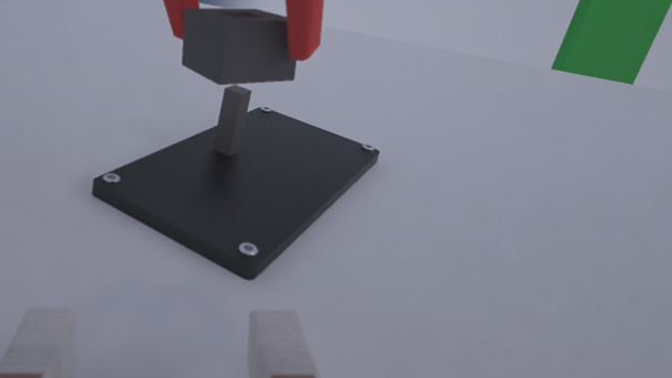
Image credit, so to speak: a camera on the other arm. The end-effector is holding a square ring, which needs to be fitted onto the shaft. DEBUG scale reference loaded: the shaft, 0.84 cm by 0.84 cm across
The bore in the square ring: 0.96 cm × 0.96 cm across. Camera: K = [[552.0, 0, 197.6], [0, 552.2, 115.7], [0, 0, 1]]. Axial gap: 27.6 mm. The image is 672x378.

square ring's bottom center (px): [236, 72]
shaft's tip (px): [238, 89]
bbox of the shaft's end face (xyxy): [224, 84, 251, 94]
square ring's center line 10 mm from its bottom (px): [239, 36]
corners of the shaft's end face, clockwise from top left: [224, 88], [234, 84], [251, 90], [242, 94]
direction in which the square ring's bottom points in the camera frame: [-0.06, 0.95, 0.30]
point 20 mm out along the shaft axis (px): [247, 43]
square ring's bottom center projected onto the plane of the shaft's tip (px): [218, 161]
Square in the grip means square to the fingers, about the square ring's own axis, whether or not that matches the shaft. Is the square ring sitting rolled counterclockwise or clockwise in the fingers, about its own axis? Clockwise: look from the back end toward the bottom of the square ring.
clockwise
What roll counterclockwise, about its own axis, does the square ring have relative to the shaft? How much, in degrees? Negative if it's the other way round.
-31
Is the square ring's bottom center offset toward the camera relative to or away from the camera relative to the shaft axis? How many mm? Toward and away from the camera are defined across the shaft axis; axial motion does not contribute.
toward, 72.9 mm
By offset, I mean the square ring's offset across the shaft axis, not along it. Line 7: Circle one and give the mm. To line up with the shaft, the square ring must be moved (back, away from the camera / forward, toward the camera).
Back, away from the camera, 72.9 mm
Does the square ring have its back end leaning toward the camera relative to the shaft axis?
no
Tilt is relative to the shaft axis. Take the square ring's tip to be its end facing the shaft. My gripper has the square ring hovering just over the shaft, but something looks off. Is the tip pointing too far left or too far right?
Too far right.
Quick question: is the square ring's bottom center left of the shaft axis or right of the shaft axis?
left
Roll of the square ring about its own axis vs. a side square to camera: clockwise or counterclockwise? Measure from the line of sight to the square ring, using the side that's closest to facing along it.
counterclockwise
